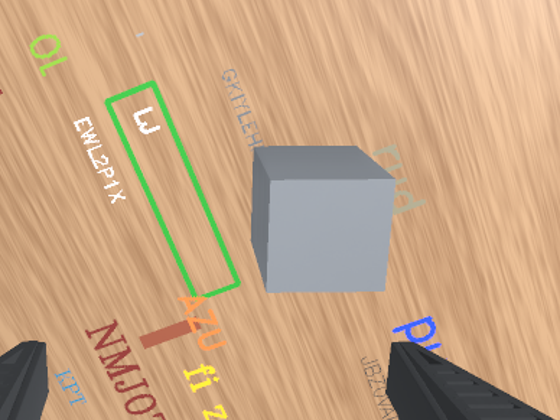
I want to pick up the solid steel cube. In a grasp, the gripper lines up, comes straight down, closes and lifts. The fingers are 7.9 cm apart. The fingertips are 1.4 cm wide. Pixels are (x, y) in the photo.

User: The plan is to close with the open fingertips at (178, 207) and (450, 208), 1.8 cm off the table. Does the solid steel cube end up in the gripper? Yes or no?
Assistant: Yes
